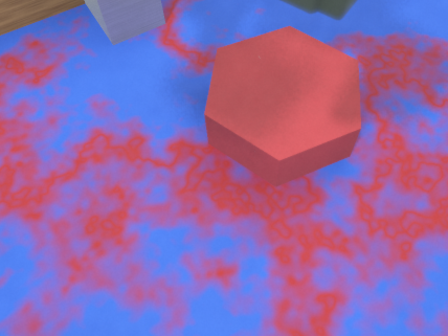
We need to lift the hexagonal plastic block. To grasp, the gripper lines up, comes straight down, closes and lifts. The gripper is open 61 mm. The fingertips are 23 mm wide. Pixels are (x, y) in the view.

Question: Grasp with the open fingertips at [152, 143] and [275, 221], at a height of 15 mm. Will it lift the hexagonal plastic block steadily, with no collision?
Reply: No.
